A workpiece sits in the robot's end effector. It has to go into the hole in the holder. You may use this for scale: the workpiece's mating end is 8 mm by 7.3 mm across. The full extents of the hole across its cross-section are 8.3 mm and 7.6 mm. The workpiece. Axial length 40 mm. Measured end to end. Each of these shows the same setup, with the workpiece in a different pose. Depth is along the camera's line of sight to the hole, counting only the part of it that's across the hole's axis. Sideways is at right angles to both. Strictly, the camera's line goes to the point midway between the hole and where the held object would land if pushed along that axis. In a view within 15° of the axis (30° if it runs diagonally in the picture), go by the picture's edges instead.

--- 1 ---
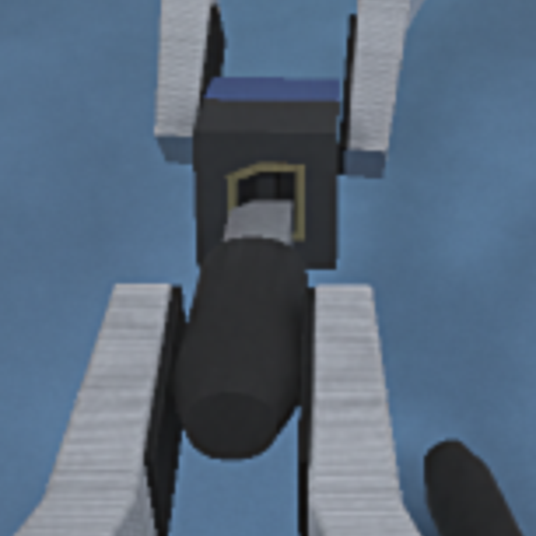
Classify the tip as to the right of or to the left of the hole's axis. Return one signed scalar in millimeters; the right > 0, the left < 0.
0
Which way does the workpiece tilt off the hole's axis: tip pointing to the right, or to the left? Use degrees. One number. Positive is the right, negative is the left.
0
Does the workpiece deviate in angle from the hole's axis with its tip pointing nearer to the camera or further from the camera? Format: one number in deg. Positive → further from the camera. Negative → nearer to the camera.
0
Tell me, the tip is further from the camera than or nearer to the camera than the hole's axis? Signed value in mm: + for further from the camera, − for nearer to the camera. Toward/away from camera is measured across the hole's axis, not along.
0
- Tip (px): (261, 231)
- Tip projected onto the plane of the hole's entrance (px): (266, 202)
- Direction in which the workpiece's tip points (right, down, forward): [-0.01, -0.37, 0.93]

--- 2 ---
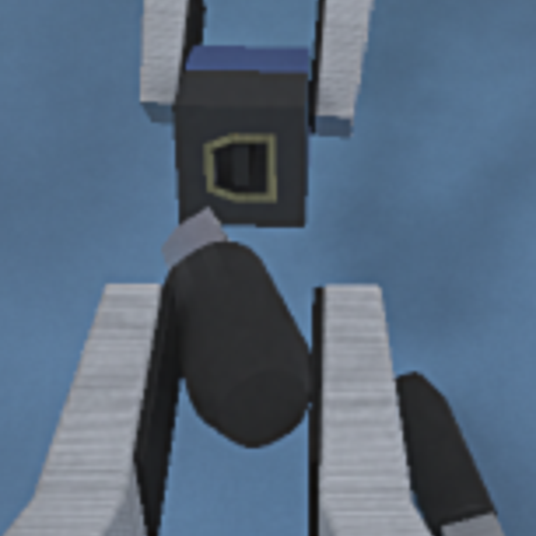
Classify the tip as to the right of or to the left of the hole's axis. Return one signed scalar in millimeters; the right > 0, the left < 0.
-3
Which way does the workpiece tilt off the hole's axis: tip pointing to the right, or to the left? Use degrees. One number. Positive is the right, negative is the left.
-12
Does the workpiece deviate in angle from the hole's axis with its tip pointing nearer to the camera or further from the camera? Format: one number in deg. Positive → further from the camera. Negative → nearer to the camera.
13
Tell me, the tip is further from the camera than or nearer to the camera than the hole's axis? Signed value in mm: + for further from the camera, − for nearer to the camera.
-1
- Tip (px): (199, 249)
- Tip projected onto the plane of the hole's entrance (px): (220, 155)
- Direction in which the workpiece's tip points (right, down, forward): [-0.26, -0.28, 0.92]

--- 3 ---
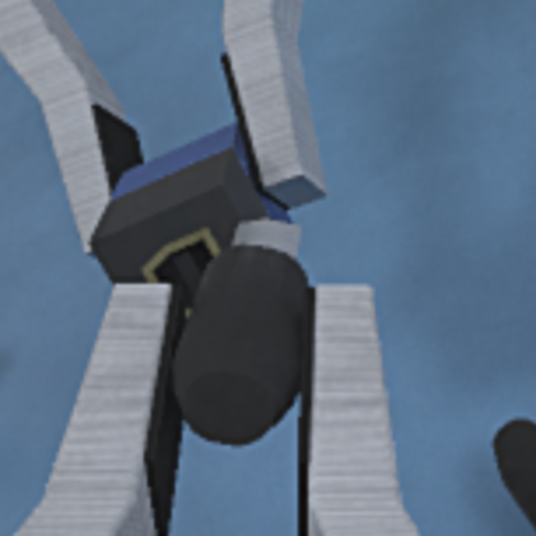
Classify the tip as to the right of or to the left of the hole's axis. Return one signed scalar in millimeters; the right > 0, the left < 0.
8
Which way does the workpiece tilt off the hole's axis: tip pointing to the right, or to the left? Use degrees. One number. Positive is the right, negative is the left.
2
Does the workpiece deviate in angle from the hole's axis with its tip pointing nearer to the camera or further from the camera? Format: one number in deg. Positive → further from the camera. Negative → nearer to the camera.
6
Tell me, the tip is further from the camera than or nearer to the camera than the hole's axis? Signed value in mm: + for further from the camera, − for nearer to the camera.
-6
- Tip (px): (264, 250)
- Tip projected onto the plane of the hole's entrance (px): (265, 248)
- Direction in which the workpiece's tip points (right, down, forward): [0.00, -0.27, 0.96]

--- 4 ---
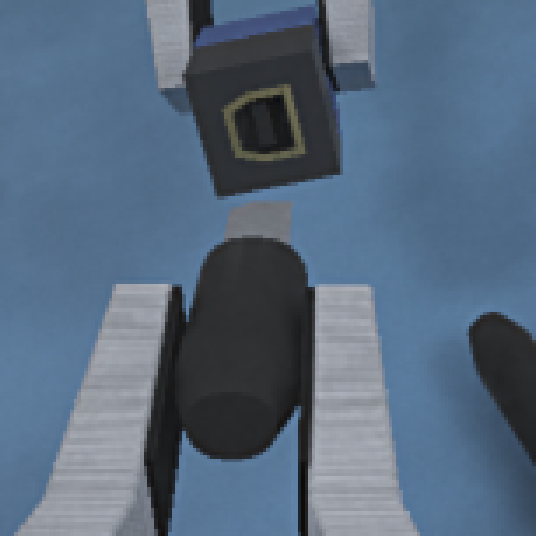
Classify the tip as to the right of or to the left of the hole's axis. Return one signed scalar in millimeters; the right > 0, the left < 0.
2
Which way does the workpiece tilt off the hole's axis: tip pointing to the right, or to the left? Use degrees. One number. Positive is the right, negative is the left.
1
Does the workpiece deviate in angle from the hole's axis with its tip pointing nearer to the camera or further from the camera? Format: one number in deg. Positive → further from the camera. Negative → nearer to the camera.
2
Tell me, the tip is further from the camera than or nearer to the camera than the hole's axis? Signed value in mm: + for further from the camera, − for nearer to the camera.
3
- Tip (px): (261, 231)
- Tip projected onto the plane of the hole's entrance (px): (272, 148)
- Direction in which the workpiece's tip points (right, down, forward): [-0.01, -0.37, 0.93]

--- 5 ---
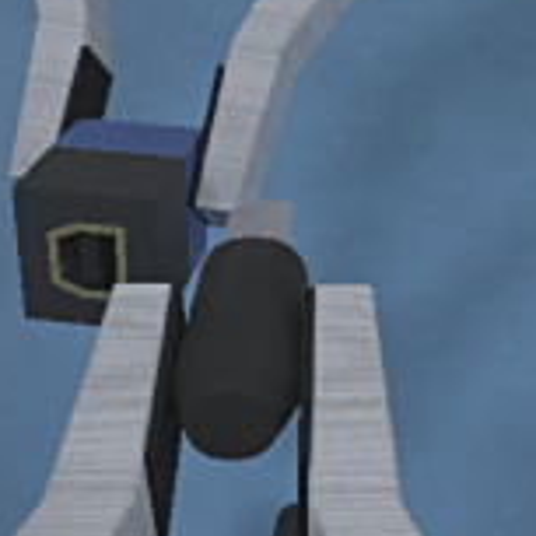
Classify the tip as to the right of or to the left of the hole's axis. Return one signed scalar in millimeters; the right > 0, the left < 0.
16
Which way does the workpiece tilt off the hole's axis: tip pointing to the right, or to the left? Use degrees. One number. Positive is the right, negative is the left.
-6
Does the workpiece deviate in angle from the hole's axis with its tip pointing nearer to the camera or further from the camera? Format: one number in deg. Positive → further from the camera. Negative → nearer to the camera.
7
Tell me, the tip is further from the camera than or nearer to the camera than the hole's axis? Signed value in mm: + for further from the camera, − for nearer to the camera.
-17
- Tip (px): (261, 231)
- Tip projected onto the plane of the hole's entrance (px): (263, 228)
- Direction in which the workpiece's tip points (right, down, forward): [-0.01, -0.37, 0.93]

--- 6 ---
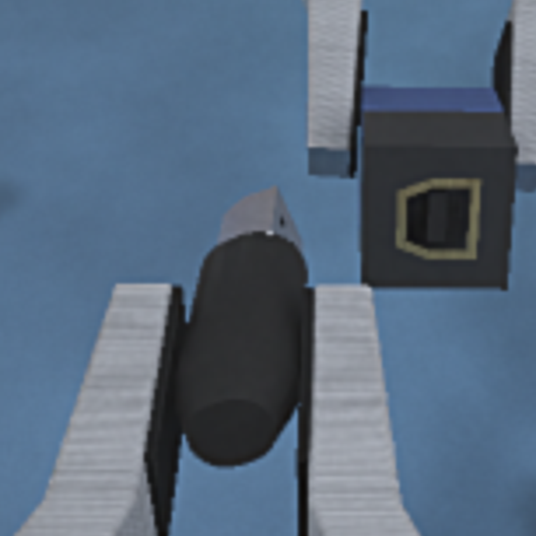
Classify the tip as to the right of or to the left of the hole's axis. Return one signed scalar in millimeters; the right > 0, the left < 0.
-21
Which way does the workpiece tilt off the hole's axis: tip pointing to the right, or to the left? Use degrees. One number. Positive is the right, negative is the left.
0
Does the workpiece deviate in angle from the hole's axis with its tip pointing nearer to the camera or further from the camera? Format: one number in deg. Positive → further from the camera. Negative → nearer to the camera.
-2
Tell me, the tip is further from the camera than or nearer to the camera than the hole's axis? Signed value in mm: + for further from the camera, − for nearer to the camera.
-1
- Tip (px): (261, 223)
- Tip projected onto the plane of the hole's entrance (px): (262, 218)
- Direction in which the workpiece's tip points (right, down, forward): [-0.01, -0.41, 0.91]

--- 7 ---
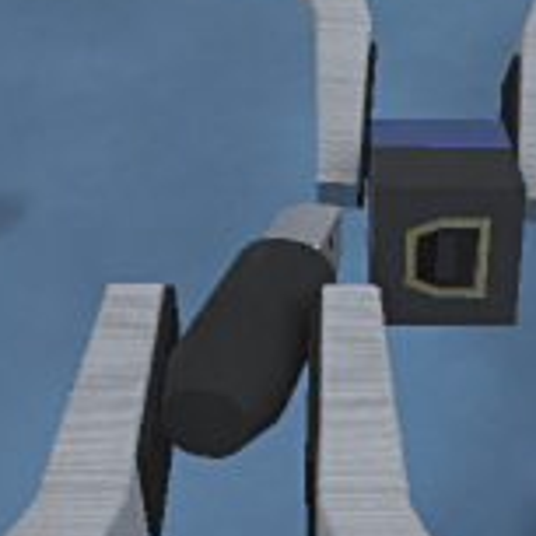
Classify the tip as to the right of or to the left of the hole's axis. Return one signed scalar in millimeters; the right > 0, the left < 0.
-16
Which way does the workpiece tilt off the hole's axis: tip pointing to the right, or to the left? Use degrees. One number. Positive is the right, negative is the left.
12
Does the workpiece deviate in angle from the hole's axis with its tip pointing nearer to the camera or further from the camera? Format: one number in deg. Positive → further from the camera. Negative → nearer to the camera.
3
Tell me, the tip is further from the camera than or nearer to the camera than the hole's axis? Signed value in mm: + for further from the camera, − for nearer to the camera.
-5
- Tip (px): (311, 234)
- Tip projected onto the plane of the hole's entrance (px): (311, 230)
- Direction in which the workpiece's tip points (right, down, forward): [0.19, -0.35, 0.92]

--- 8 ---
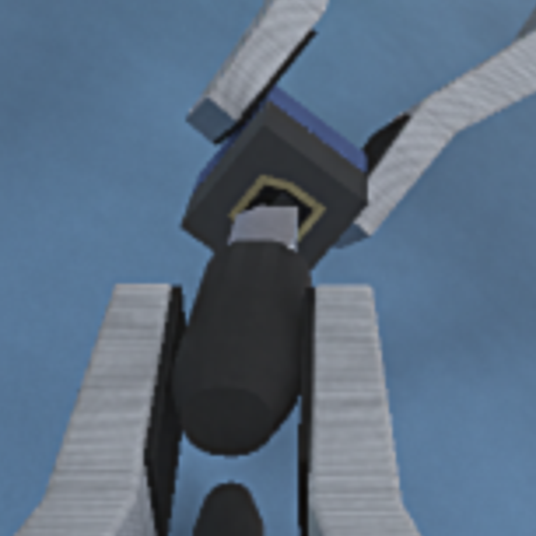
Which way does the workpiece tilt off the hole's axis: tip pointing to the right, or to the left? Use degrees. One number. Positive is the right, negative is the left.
1
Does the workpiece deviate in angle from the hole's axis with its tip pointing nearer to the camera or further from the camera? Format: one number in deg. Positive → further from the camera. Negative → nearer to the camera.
-2
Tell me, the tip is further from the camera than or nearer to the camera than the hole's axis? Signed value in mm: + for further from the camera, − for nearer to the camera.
-4
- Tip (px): (268, 236)
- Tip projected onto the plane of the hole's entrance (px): (276, 185)
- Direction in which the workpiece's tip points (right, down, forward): [0.02, -0.34, 0.94]
